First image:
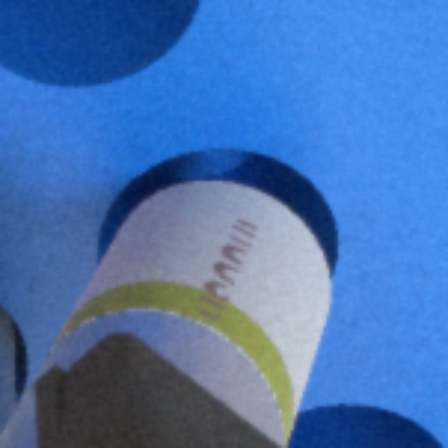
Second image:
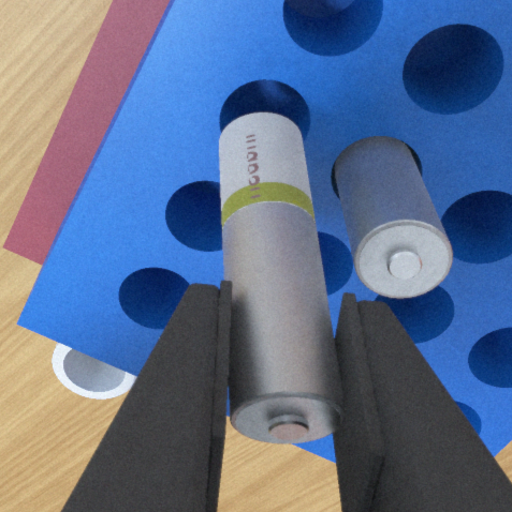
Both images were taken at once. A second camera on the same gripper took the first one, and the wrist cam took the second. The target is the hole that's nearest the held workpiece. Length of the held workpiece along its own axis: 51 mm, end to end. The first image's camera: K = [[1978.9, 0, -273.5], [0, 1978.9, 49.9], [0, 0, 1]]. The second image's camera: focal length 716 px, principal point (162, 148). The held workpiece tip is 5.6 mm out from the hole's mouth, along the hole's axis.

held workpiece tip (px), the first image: (219, 279)
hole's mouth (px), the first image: (216, 251)
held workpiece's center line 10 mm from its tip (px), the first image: (189, 346)
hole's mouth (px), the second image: (264, 121)
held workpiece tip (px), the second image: (260, 141)
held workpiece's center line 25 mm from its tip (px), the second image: (271, 258)
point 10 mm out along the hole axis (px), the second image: (265, 146)
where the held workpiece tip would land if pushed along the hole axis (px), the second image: (259, 128)
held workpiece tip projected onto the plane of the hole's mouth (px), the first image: (210, 233)

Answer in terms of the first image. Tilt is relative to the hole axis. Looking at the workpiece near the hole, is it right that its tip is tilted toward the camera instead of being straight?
No

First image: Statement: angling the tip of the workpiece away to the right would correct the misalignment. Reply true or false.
false

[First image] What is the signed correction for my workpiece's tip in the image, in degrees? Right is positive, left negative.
-15°

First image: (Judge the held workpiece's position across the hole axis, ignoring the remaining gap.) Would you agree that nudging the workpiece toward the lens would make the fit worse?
Yes

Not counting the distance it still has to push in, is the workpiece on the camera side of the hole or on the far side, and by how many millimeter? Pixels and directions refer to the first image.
On the camera side, 1.5 mm.
